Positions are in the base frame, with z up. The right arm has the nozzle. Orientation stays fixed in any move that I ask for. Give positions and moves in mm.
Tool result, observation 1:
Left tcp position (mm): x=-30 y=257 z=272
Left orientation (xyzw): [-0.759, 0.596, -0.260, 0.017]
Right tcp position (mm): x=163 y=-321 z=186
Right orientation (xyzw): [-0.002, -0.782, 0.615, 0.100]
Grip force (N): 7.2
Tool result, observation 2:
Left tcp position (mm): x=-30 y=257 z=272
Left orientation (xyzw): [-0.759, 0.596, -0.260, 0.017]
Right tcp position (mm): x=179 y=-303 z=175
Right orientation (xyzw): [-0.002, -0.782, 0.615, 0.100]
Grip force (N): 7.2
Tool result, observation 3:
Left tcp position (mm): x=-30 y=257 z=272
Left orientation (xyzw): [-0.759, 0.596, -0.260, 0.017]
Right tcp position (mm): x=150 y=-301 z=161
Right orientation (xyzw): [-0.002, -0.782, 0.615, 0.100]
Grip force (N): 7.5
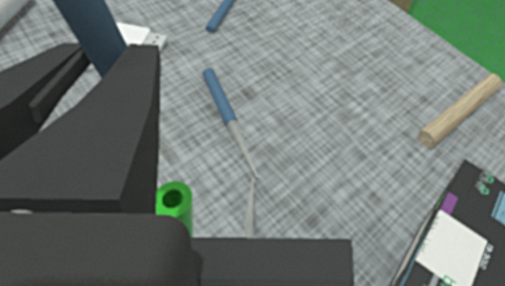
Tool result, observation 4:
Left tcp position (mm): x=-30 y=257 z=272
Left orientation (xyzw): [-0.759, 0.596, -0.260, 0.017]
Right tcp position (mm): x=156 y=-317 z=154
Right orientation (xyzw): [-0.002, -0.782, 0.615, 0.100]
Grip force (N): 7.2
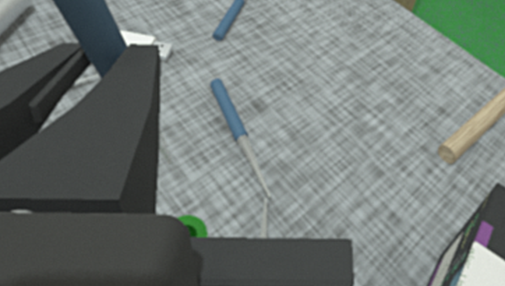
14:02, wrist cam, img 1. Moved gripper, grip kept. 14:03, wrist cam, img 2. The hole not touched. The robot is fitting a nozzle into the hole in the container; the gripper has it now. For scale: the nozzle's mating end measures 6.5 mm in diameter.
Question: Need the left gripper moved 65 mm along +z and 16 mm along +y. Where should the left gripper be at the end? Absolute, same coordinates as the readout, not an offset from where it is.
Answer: x=-30 y=273 z=337
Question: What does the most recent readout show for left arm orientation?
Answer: [-0.759, 0.596, -0.260, 0.017]
